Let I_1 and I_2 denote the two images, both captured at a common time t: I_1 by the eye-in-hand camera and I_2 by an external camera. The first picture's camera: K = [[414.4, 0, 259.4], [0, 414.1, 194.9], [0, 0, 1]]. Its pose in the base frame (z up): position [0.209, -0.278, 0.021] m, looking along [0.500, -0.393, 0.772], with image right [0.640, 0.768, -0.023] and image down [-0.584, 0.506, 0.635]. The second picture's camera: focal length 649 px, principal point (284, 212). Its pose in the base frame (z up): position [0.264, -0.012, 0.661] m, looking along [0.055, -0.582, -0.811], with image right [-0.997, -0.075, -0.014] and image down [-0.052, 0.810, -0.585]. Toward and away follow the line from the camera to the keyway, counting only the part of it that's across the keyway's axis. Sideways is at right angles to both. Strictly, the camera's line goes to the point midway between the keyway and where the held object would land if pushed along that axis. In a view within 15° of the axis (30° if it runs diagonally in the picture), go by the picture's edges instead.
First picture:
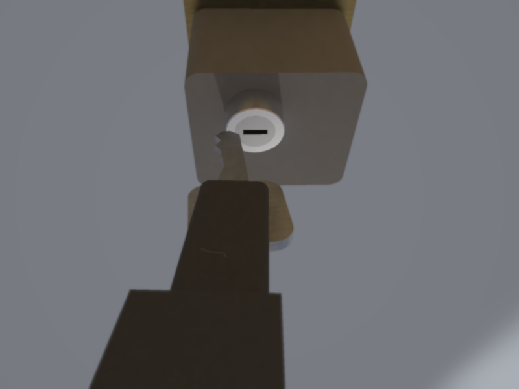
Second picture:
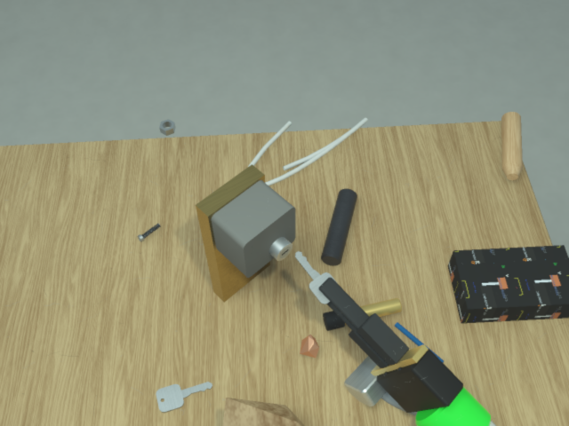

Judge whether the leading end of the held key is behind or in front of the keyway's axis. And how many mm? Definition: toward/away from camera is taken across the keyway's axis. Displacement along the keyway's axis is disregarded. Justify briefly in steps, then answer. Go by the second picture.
The second picture: leading end at (296, 252), keyway at (284, 252)
The first picture: leading end at (226, 133), keyway at (255, 131)
Let g be the gap along the axis, d the offset away from the second picture's camera, and s the offset downward in the second picture
s ≈ -7.6 mm
In the second picture it looks 8.7 mm out along the axis: 0.92 g + 0.39 d = 8.7
In the first picture it looks 0.1 mm out along the axis: 0.67 g - 0.7 d - 0.26 s = 0.1
Solving: g = 5.9 mm, d = 8.3 mm
Answer: Behind, 8.3 mm

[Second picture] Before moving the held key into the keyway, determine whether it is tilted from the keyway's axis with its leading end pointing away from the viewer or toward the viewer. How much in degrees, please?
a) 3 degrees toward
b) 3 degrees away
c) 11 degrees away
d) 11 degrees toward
d

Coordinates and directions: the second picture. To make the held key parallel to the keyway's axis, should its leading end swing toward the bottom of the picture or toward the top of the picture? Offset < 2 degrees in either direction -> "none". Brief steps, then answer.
Leading end at (296, 252)
30 mm back along its center line: (315, 276)
If it were straight, that would be at (318, 271)
The difference has a component of 5.6 px toward the bottom of the picture
At about 1.03 px/mm, that's 5.6 / 1.03 = 5.4 mm
Its tail end leans asin(5.4 / 30) = 10° that way, so its leading end points toward the top of the picture
Answer: Down

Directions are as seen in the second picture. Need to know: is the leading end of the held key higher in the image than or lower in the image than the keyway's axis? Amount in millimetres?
Higher, 7.6 mm
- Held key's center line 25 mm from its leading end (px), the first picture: (232, 172)
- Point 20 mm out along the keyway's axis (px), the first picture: (257, 172)
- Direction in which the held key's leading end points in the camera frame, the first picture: [-0.14, -0.59, 0.80]
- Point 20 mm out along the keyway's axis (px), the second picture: (299, 265)
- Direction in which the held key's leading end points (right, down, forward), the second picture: [-0.60, -0.76, 0.25]
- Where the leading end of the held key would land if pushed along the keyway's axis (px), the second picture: (292, 248)
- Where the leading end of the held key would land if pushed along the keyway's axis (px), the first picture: (226, 122)

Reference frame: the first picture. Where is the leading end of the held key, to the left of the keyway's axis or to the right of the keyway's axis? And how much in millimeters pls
Left, 10.3 mm

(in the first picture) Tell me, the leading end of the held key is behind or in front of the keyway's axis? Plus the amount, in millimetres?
In front, 4.6 mm

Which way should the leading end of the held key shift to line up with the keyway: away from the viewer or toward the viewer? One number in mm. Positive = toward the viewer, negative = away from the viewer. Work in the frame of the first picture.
-4.6

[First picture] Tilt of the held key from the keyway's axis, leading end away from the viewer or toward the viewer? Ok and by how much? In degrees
Away, 14 degrees

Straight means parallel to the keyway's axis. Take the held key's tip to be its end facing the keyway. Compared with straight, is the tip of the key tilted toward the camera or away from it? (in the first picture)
The tip is tilted 14° away from the camera.
